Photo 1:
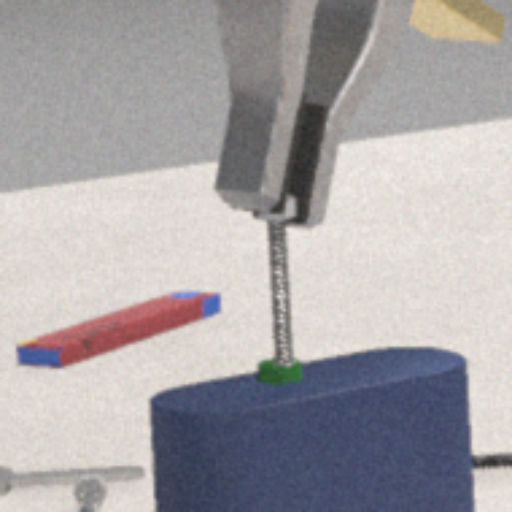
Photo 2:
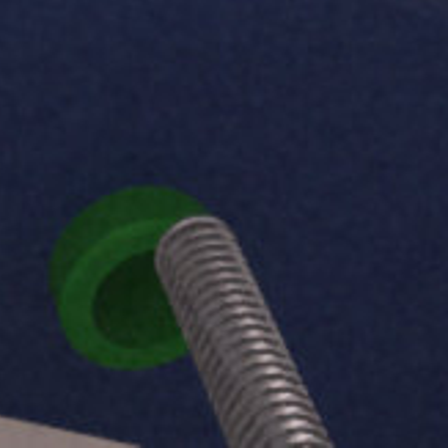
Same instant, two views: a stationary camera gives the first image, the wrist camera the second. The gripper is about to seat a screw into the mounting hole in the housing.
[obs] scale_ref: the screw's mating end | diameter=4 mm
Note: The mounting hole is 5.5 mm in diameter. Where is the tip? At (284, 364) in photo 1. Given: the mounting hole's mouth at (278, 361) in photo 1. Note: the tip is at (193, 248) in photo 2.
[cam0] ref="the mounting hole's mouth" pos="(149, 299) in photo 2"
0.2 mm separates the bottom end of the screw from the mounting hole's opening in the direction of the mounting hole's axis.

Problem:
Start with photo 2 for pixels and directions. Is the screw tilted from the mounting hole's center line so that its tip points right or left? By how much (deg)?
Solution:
0 degrees
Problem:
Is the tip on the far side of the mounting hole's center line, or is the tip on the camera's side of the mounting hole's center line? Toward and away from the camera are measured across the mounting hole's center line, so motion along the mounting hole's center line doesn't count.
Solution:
Camera's side
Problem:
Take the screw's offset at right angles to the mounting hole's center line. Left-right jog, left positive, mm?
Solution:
2.8 mm
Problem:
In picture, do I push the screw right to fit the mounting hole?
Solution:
No
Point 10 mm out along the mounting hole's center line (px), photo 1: (276, 308)
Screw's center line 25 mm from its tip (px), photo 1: (277, 230)
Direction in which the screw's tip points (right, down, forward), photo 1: [0.05, 1.00, 0.01]
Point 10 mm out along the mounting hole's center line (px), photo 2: (200, 429)
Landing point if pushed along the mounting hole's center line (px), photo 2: (193, 246)
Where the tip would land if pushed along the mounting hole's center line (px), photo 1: (284, 364)
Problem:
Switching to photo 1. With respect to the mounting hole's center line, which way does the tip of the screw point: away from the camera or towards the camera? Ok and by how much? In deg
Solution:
0 degrees
